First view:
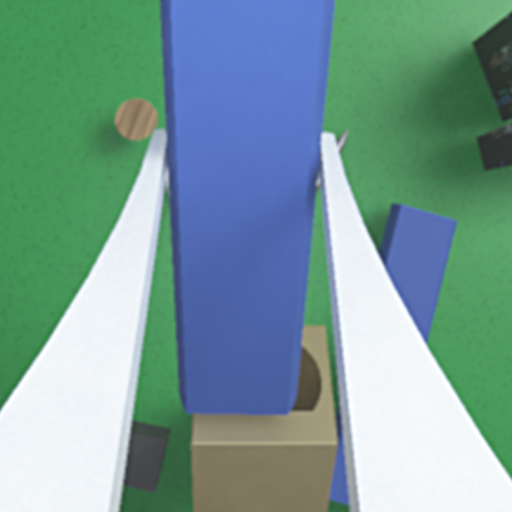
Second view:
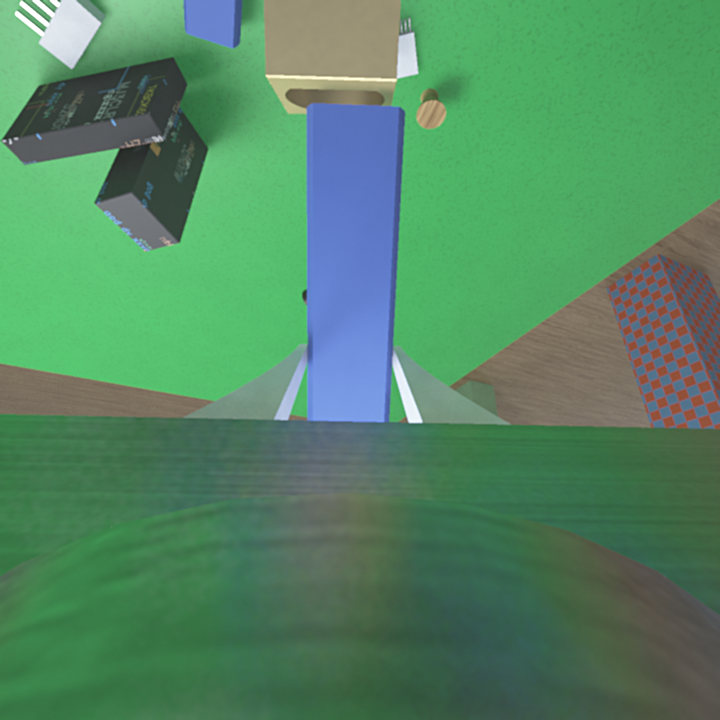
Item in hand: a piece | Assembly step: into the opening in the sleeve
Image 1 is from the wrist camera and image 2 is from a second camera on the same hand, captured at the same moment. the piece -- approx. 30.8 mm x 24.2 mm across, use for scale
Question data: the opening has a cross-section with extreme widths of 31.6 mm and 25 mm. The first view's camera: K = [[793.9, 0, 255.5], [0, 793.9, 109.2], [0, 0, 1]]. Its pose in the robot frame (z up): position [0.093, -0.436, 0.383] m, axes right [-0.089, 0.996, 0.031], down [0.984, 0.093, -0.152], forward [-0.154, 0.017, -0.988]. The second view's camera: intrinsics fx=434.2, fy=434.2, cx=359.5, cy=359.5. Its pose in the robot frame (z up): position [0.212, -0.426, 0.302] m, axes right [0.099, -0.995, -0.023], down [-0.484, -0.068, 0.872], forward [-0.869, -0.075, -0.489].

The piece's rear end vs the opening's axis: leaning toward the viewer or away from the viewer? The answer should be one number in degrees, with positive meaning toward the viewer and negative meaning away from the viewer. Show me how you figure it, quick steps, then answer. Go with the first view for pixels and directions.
Leading end at [237, 383]
50 mm back along its center line: [241, 247]
If it were straight, that would be at [241, 248]
The difference has a component of 1.5 px away from the viewer
At about 3.31 px/mm, that's 1.5 / 3.31 = 0.5 mm
Its rear end leans asin(0.5 / 50) = 1° that way, so its leading end points toward the viewer
Answer: -1
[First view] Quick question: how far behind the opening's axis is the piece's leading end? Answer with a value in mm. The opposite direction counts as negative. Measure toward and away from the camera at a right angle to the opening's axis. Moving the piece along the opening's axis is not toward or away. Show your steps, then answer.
The first view: leading end at [237, 383], opening at [263, 380]
The second view: leading end at [355, 113], opening at [335, 99]
Let g be the gap along the axis, d the offset away from the first view's camera, and s the offset to the right in the first view
s ≈ -6.6 mm
In the first view it looks -1.3 mm out along the axis: 0.57 g + 0.82 d + 0.02 s = -1.3
In the second view it looks 3.4 mm out along the axis: 0.96 g + 0.26 d = 3.4
Solving: g = 4.8 mm, d = -4.8 mm
Answer: -4.8
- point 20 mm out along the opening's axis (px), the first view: [265, 332]
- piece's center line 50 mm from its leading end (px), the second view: [352, 275]
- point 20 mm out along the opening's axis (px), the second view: [334, 167]
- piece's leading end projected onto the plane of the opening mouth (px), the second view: [356, 95]
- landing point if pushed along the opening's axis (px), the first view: [237, 395]
